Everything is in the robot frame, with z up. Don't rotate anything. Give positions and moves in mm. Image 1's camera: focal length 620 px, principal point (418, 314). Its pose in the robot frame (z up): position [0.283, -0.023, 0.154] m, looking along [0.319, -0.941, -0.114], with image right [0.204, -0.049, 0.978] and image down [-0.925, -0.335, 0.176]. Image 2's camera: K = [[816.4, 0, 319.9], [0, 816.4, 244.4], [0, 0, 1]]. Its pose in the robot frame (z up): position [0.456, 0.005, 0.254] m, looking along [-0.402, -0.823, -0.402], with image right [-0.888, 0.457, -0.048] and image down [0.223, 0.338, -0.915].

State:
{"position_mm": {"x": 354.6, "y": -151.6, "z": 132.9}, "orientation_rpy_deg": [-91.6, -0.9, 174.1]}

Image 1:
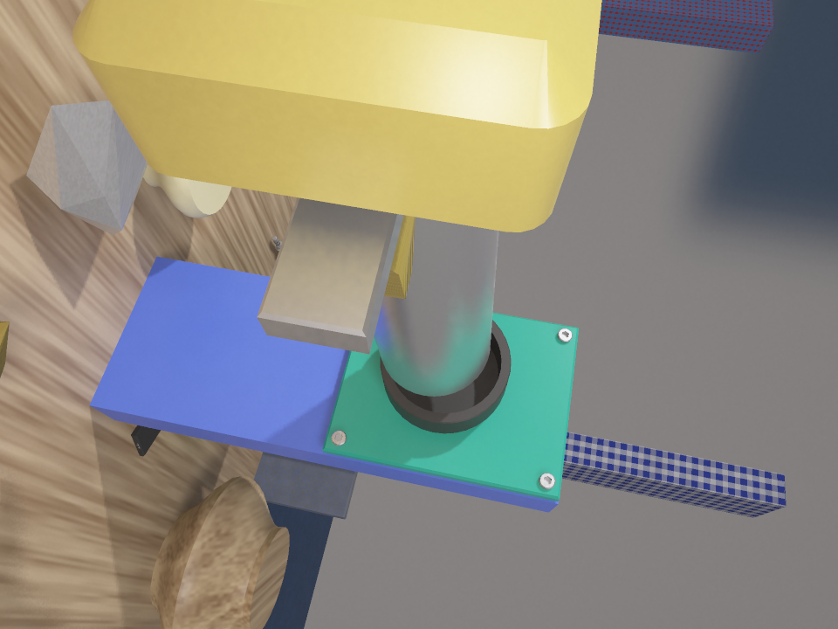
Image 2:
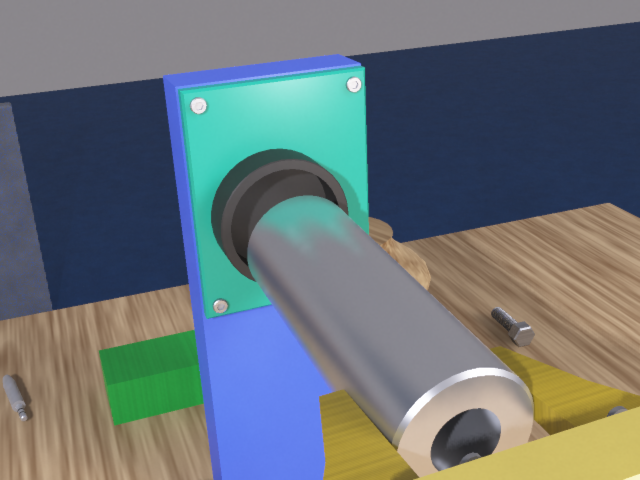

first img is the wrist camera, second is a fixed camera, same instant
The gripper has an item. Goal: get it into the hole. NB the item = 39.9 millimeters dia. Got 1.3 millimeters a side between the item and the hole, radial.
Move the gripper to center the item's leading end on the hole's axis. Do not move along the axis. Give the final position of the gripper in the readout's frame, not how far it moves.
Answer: {"x": 354.8, "y": -151.6, "z": 136.9}
